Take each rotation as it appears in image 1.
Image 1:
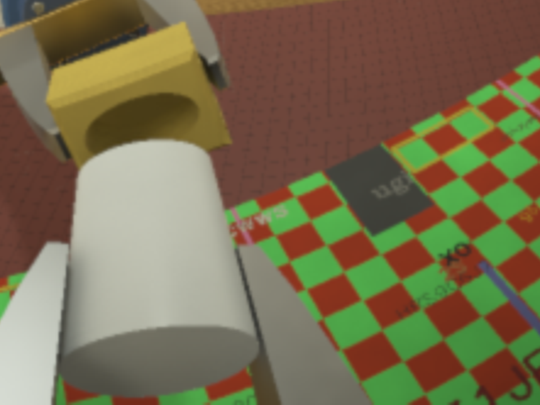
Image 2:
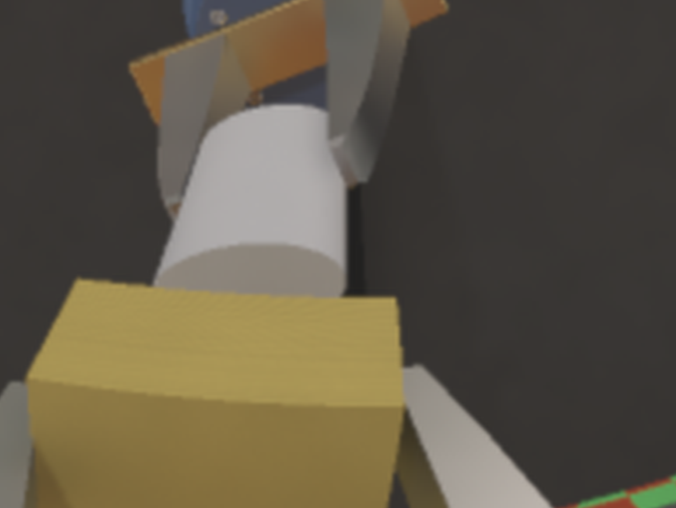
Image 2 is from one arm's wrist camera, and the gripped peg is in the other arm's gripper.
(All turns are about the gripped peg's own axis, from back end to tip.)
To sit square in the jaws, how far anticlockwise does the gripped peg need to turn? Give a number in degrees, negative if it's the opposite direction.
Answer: -13
